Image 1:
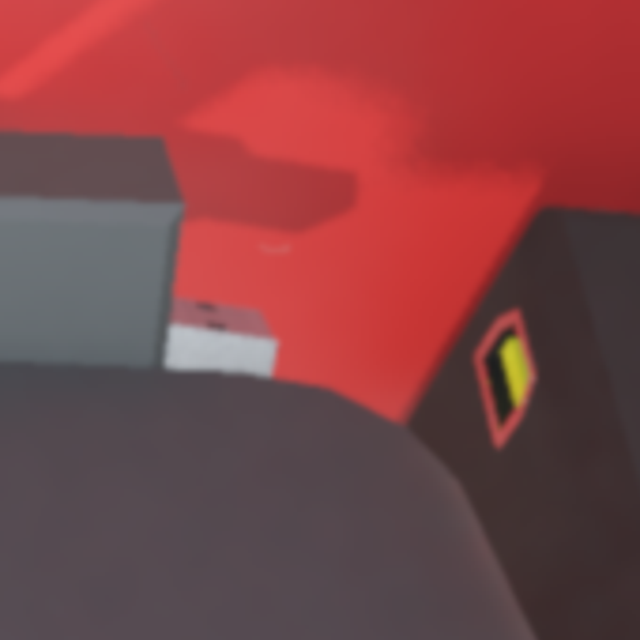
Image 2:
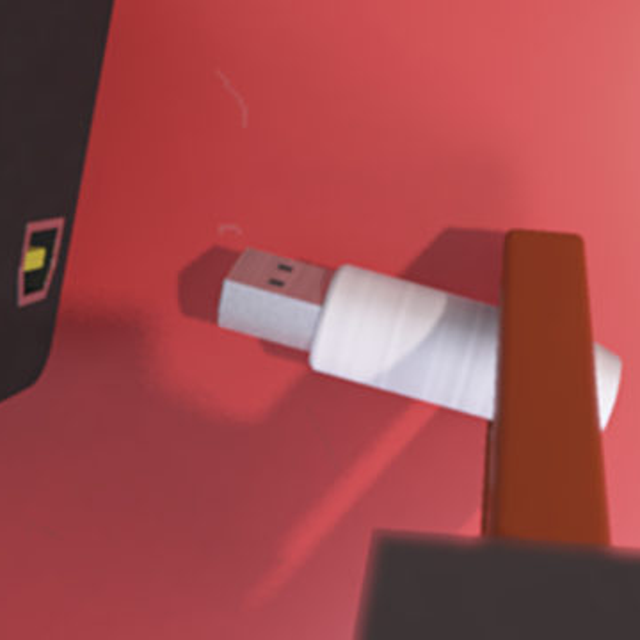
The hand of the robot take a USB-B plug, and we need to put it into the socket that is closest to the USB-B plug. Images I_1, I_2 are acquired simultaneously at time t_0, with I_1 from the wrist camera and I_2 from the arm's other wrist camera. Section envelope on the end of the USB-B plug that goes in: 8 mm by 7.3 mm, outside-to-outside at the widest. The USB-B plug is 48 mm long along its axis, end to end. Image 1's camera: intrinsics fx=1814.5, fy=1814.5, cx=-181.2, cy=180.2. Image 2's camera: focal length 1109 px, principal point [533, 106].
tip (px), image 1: [258, 359]
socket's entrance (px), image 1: [506, 372]
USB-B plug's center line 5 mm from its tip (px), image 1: [207, 351]
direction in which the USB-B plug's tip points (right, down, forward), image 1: [0.98, 0.16, 0.13]
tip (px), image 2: [229, 287]
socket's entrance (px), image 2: [39, 261]
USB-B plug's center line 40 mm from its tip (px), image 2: [548, 377]
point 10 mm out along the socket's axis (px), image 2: [121, 274]
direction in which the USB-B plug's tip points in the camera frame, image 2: [-0.96, -0.28, -0.02]
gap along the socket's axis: 23.1 mm
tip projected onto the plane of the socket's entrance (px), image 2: [38, 257]
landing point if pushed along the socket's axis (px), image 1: [505, 380]
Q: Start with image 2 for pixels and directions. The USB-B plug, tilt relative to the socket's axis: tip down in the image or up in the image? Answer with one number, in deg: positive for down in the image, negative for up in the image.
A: -6.6
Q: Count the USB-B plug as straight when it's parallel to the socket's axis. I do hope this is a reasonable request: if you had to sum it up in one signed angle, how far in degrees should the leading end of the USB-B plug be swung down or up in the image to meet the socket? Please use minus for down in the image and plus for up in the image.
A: -6.6°
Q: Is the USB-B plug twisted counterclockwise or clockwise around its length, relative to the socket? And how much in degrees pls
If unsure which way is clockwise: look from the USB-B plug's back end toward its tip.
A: counterclockwise, 24.0 degrees
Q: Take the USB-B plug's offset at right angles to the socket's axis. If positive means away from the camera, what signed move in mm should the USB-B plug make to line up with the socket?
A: +0.6 mm
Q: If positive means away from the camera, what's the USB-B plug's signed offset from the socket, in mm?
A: -0.6 mm
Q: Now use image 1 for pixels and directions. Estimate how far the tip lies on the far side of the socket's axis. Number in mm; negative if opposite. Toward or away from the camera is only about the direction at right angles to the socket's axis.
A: 0.1
